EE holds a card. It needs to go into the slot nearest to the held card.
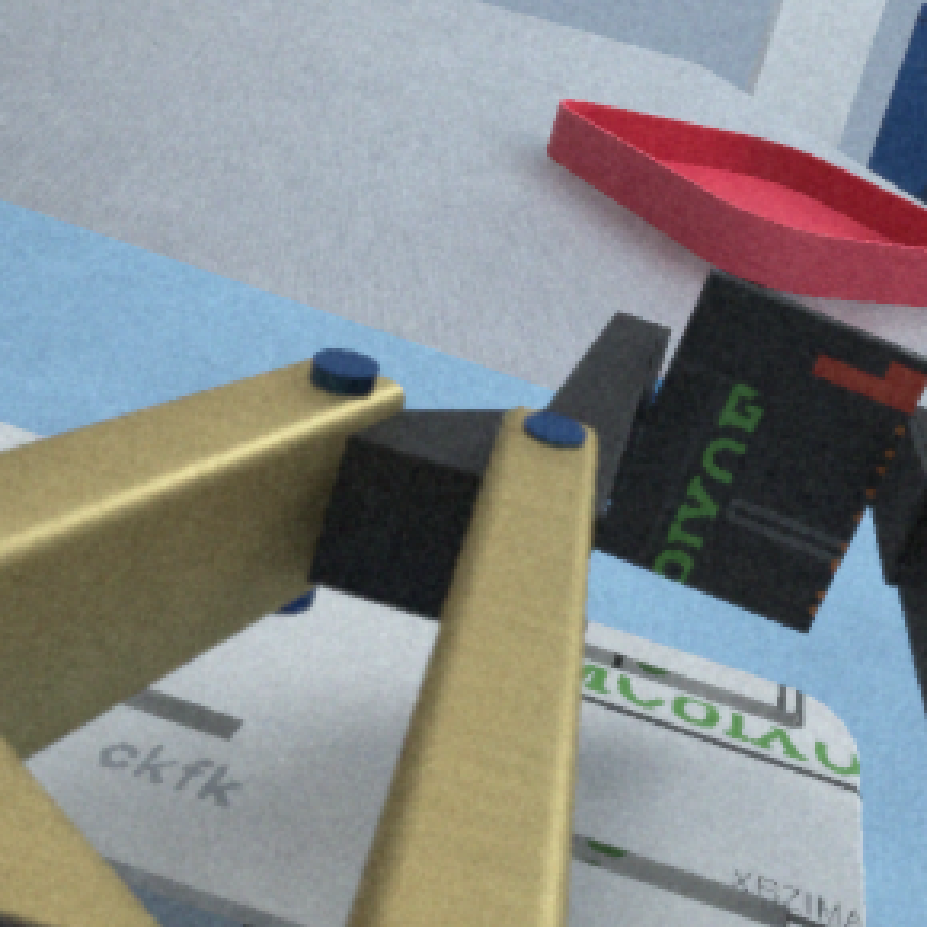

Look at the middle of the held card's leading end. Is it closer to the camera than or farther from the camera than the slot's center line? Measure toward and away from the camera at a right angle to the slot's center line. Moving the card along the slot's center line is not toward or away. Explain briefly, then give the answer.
Lower end at [699, 587], slot at [686, 684]
Gap along the axis ≈ 12.3 mm
Pushed straight in, it lands at [664, 691]
Its miss has a component of 13.7 px closer to the camera
Scale that way ≈ 5.54 px/mm
Offset = 13.7 / 5.54 = 2.5 mm
Answer: Closer
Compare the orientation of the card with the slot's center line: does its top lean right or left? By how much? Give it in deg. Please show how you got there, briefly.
Lower end at [699, 587]
30 mm back along its center line: [815, 333]
If it were straight, that would be at [788, 319]
The difference has a component of 29.4 px right
At about 10.1 px/mm, that's 29.4 / 10.1 = 2.9 mm
Its top leans asin(2.9 / 30) = 6° that way, so its lower end points left
Answer: Right, 6°
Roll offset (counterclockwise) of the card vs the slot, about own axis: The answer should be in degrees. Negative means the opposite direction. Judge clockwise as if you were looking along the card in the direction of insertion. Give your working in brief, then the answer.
Across its lower end, its midline runs from [592, 543] to [806, 630]
Matched to the slot, that would run from [593, 540] to [806, 633]
So it's rolled about 3° counterclockwise
Answer: 3
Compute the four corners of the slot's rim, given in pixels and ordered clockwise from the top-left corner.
[579, 640], [797, 713], [796, 729], [574, 654]
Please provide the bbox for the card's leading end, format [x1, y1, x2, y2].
[590, 538, 806, 636]
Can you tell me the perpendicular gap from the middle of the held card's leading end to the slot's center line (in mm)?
3.2 mm
